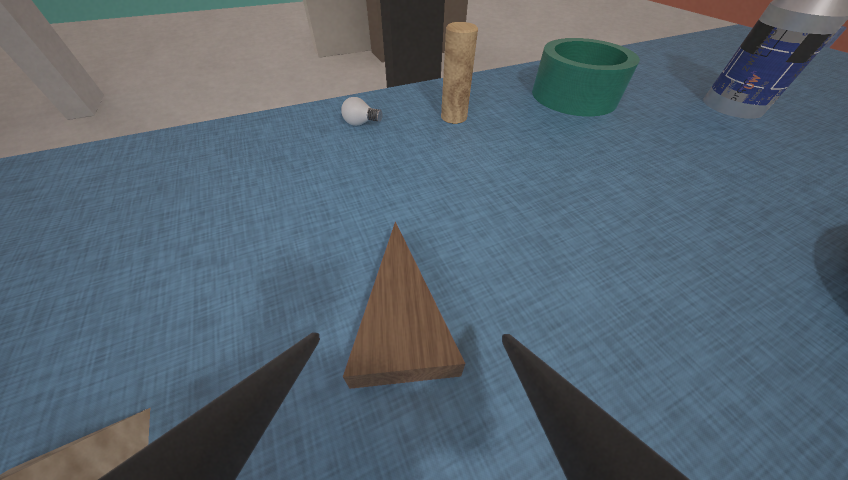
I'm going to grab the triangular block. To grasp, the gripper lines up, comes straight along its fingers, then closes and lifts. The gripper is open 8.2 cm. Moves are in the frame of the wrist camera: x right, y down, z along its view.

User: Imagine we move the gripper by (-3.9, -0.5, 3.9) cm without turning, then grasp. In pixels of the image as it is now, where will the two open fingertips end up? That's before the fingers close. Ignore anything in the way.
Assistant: (274, 306) and (416, 307)

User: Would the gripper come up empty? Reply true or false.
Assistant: true
